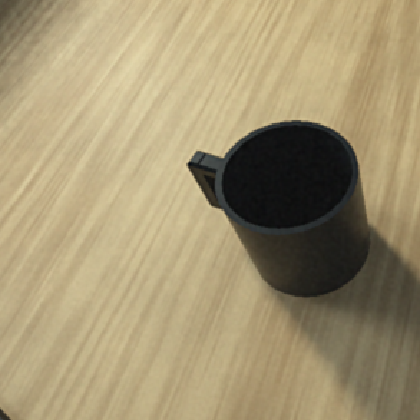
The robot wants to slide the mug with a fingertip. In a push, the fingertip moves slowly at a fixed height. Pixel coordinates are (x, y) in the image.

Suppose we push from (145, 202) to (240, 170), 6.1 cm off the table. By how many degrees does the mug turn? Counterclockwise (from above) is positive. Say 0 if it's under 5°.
-20
